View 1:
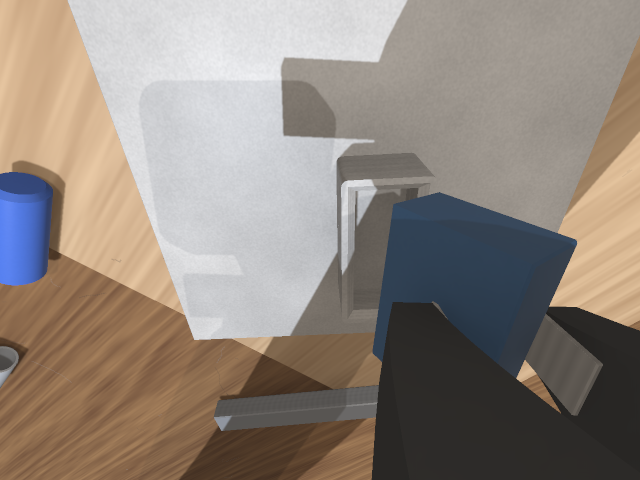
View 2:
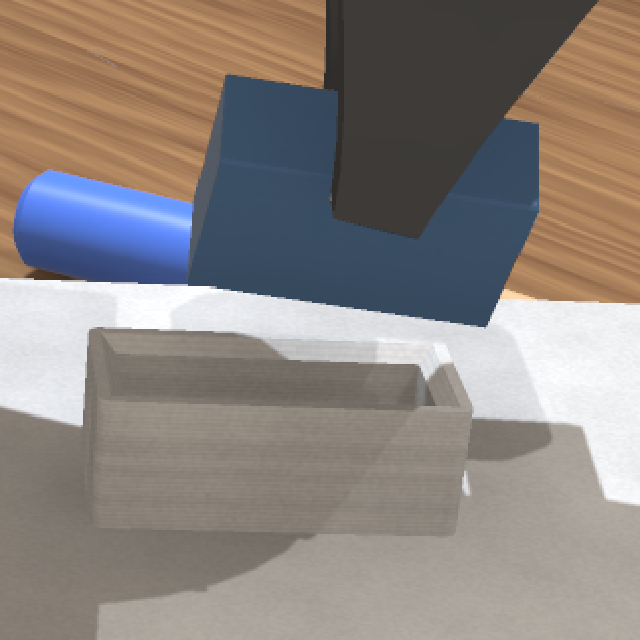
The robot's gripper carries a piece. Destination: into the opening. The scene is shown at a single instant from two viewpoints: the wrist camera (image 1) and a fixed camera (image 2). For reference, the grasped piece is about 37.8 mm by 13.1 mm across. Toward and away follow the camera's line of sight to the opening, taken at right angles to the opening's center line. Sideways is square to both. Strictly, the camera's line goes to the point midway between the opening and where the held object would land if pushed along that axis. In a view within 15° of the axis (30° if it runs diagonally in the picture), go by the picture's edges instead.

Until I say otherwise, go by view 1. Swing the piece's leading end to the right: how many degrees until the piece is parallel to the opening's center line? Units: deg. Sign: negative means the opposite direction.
32

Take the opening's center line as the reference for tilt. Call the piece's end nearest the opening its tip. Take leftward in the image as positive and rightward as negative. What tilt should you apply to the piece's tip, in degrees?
-32°
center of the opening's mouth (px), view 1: (383, 260)

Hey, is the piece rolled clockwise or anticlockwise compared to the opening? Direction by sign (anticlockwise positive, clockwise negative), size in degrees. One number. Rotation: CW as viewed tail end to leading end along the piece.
-6

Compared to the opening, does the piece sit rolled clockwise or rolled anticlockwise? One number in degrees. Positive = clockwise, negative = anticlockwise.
6
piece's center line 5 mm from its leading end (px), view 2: (347, 241)
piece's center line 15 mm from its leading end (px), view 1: (461, 316)
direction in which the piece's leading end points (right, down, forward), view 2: [-0.18, 0.47, 0.87]
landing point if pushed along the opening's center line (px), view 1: (388, 241)
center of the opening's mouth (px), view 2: (278, 369)
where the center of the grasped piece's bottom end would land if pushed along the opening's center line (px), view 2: (326, 373)
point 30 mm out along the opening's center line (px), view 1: (412, 353)

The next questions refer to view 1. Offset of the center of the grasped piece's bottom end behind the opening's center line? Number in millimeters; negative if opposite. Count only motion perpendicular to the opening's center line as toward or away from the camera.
-5.6

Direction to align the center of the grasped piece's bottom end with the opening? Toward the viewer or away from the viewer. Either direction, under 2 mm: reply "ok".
away

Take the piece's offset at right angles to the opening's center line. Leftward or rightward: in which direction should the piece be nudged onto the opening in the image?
Leftward

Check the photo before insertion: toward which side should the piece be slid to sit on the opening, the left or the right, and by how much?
The left, 2.9 mm
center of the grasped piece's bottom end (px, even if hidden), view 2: (339, 264)
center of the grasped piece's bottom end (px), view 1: (401, 277)
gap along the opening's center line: 14.9 mm
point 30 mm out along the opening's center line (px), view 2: (301, 144)
